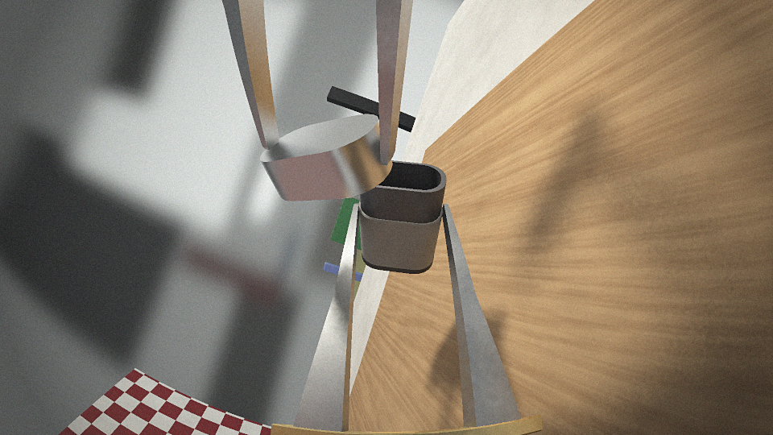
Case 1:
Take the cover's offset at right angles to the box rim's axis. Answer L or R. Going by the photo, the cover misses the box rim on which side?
L
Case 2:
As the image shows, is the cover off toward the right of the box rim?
No
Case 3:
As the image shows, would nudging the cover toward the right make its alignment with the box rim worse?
No
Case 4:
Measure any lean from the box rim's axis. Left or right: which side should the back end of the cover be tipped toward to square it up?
Right
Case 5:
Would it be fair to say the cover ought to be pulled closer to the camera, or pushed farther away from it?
pushed
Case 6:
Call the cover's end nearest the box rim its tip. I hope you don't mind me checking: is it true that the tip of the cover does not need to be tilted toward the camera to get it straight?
Yes
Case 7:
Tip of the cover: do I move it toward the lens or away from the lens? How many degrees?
Away from the lens, 5.4°
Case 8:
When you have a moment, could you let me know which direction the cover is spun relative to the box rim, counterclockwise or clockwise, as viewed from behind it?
Clockwise
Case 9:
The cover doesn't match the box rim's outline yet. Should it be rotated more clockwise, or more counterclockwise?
It should be rotated more counterclockwise.
